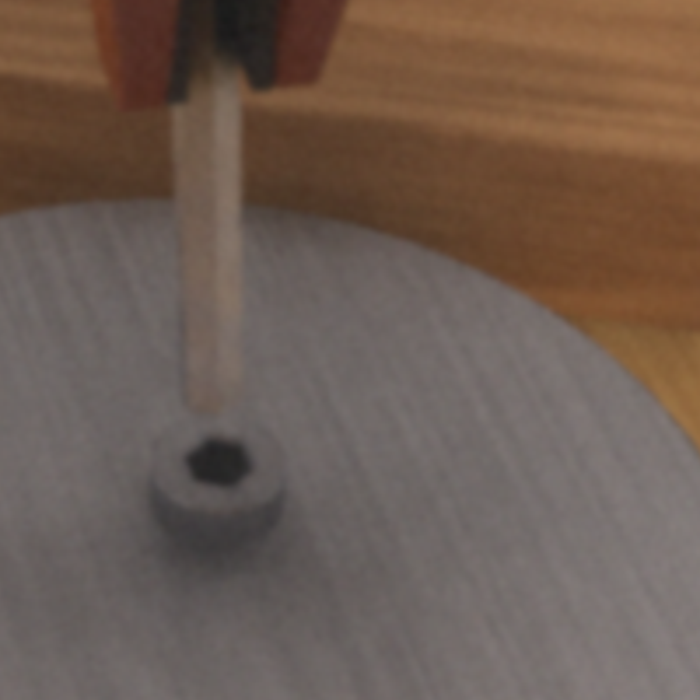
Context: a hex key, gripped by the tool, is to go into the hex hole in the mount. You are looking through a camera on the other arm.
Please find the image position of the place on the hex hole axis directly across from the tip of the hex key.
[222, 409]
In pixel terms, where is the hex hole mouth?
[218, 460]
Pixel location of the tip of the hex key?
[211, 404]
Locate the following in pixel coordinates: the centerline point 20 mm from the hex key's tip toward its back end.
[207, 218]
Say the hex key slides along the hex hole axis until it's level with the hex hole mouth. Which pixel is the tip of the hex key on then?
[207, 455]
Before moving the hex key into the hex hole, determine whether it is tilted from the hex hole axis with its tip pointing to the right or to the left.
right
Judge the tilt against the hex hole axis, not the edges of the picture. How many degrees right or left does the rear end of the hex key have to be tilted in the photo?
4.6° right.
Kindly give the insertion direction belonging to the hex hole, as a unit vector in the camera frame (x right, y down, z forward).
[0.02, 0.66, 0.75]
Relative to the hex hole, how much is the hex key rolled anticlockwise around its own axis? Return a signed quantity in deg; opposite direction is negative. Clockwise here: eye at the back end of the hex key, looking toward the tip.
-2.7
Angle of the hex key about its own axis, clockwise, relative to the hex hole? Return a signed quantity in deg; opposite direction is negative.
2.7
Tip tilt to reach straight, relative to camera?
21.7° away from the camera.
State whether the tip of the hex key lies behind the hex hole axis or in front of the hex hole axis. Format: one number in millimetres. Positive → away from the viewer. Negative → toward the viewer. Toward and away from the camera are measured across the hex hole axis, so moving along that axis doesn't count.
0.5
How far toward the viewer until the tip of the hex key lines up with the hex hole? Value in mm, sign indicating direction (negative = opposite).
0.5
